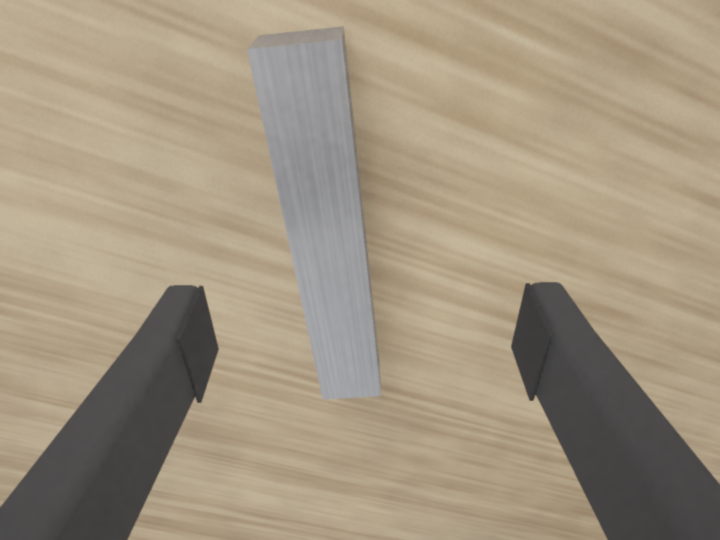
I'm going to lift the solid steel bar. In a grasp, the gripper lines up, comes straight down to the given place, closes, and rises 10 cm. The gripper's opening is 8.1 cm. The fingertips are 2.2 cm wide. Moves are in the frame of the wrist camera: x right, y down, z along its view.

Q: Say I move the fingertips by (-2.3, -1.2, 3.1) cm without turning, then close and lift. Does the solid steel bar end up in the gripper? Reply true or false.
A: false

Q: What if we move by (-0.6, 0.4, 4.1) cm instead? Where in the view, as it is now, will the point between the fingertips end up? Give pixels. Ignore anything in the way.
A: (345, 316)

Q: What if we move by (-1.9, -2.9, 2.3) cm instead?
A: (304, 216)

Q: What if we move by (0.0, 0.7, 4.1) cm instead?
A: (363, 327)
